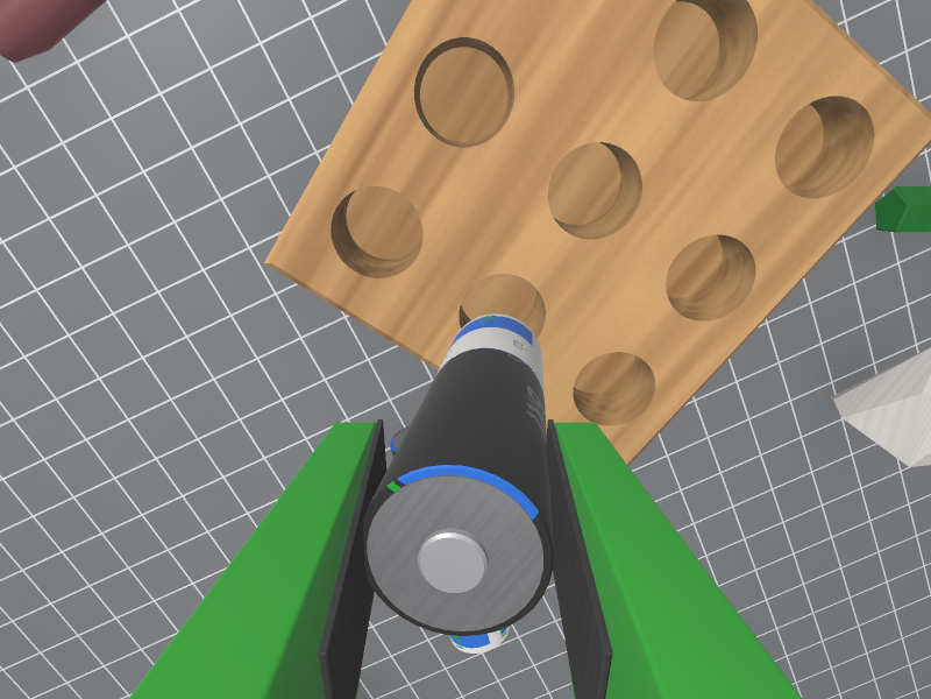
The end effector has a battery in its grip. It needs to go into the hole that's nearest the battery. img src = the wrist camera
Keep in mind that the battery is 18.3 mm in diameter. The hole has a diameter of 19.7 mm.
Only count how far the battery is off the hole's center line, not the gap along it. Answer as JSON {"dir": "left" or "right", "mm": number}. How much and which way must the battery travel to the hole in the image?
{"dir": "right", "mm": 3}

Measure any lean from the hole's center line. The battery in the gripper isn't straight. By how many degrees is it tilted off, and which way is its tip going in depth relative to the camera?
8°, tip away from the camera

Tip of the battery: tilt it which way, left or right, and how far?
5° to the left

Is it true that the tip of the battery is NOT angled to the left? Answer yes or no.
yes

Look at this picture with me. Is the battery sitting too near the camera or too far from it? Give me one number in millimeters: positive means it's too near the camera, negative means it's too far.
-3 mm

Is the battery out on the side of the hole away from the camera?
Yes

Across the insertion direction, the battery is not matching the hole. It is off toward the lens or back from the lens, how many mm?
Back from the lens, 3 mm.
